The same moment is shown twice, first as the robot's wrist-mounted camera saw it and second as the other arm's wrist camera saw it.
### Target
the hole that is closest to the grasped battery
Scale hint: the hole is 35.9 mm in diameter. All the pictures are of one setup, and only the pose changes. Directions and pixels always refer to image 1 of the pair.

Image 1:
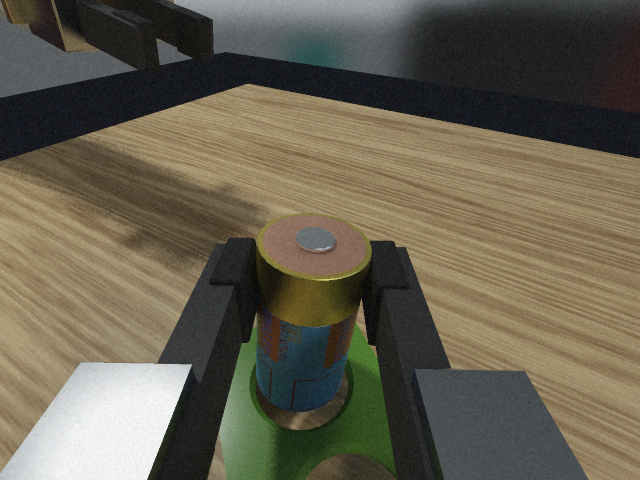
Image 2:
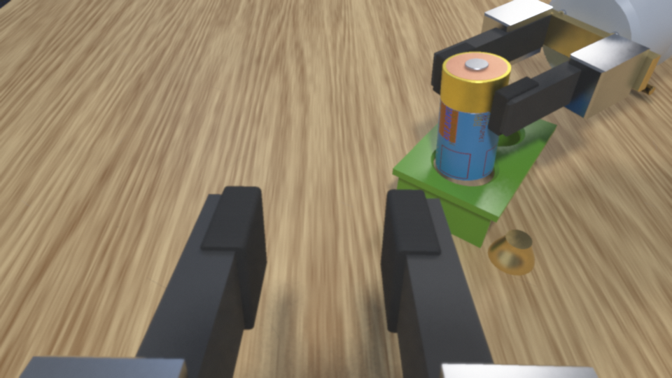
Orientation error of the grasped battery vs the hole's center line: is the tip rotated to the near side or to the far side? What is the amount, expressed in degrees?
Near side, 4 degrees
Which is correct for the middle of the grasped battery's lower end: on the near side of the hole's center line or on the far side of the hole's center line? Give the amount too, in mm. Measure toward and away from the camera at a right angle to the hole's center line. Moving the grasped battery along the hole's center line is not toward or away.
Far side, 2.1 mm
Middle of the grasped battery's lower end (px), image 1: (299, 370)
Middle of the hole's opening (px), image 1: (302, 378)
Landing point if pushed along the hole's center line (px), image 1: (299, 373)

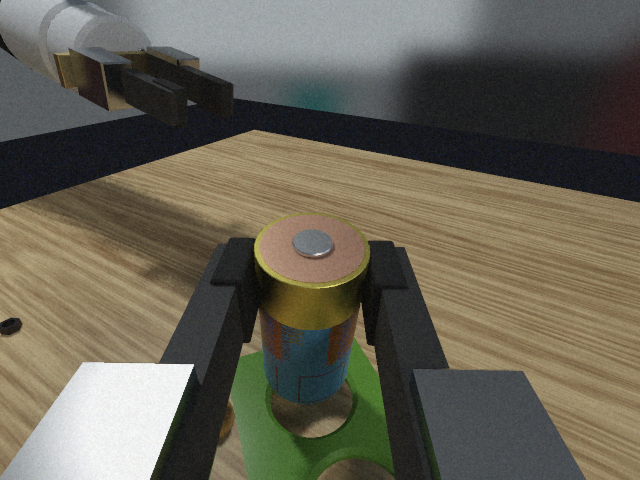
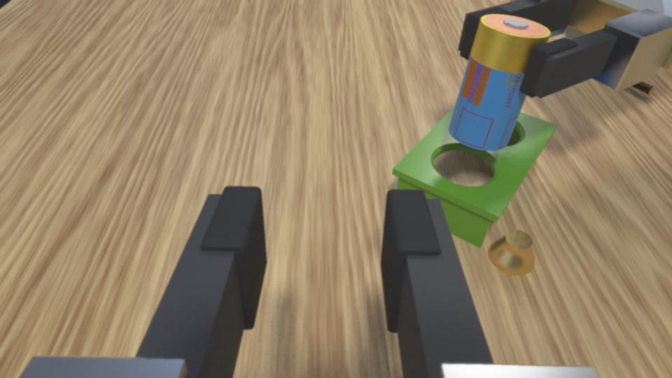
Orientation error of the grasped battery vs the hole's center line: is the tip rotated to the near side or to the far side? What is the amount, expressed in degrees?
Far side, 7 degrees
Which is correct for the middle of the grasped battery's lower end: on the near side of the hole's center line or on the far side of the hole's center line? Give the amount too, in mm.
Near side, 1.2 mm
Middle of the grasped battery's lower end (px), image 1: (306, 362)
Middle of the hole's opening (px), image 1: (311, 392)
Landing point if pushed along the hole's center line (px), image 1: (306, 395)

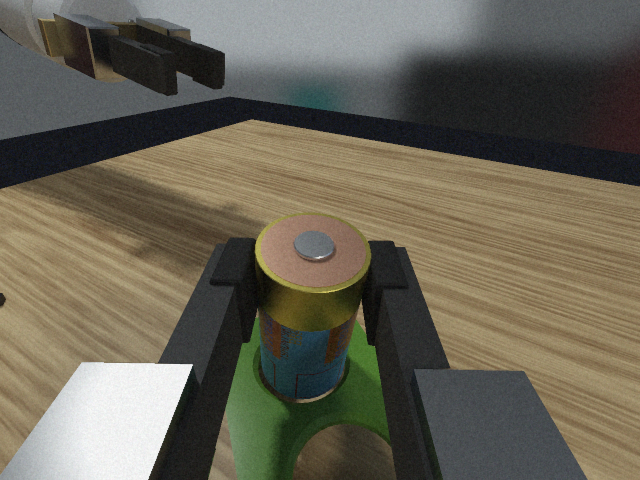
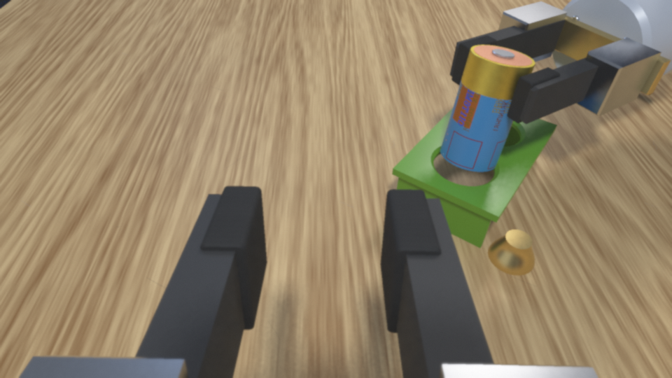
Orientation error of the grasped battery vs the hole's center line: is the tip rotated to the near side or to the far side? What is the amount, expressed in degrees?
Far side, 10 degrees
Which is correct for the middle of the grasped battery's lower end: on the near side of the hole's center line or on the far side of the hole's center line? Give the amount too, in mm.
Near side, 2.2 mm
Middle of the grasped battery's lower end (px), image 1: (303, 358)
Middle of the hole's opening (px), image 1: (301, 359)
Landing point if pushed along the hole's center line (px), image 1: (303, 363)

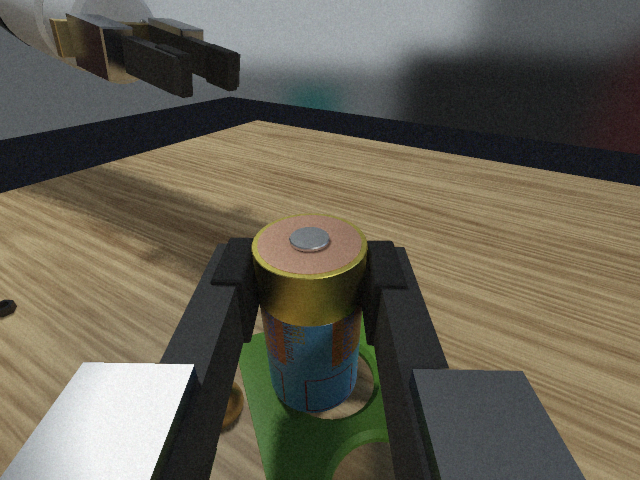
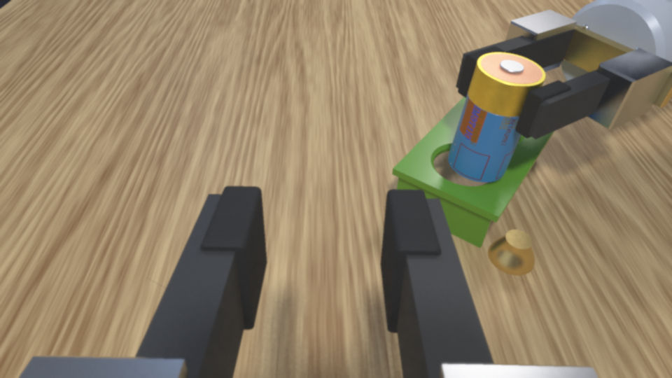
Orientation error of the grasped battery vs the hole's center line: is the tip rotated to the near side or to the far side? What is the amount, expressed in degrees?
Far side, 2 degrees
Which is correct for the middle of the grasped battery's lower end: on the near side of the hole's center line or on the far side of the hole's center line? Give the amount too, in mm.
Near side, 2.5 mm
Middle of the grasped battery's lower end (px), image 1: (313, 371)
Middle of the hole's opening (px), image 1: (329, 372)
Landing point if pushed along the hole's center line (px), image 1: (313, 377)
